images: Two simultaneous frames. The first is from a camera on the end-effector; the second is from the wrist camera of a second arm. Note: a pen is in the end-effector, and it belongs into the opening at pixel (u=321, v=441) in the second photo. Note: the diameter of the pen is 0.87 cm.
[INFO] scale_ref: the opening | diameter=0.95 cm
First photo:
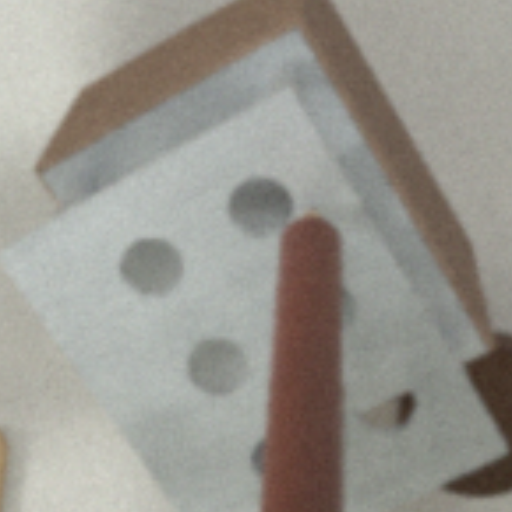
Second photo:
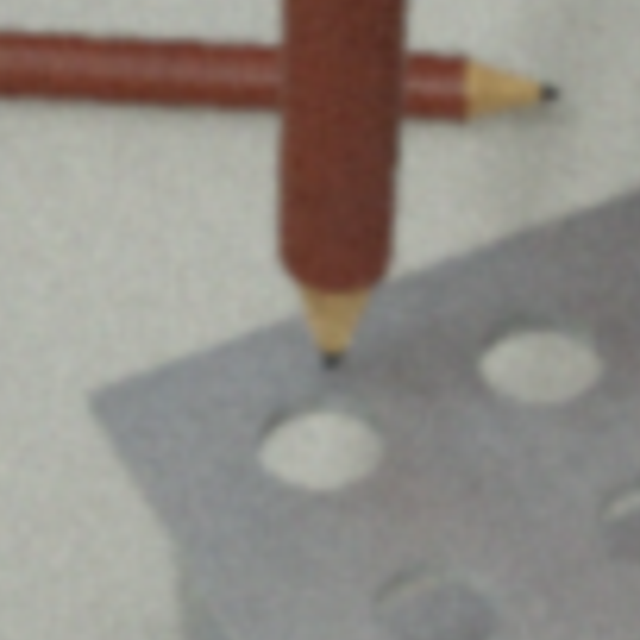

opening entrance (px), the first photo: (260, 207)
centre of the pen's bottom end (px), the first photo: (312, 209)
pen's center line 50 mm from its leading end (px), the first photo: (306, 383)
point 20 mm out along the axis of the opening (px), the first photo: (253, 256)
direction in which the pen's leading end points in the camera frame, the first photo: [-0.04, -0.54, 0.84]
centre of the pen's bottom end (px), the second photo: (330, 367)
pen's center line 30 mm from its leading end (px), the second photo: (342, 55)
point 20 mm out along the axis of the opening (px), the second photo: (305, 242)
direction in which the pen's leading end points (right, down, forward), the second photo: [-0.10, 0.55, 0.83]
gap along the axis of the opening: 0.2 mm
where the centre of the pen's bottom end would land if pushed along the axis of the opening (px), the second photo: (330, 368)
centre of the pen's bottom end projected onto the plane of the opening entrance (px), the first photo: (312, 209)
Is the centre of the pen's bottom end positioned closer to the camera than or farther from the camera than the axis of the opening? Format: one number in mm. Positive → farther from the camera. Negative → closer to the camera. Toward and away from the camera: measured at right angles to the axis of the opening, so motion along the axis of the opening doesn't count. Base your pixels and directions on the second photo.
7.4
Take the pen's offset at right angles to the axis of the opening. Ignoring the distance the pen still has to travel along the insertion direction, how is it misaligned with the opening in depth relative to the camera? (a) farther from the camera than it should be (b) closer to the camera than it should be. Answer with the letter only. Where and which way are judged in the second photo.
a
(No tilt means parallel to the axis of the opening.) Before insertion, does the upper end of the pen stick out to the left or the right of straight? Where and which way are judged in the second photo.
right
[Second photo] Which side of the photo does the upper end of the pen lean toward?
The right.
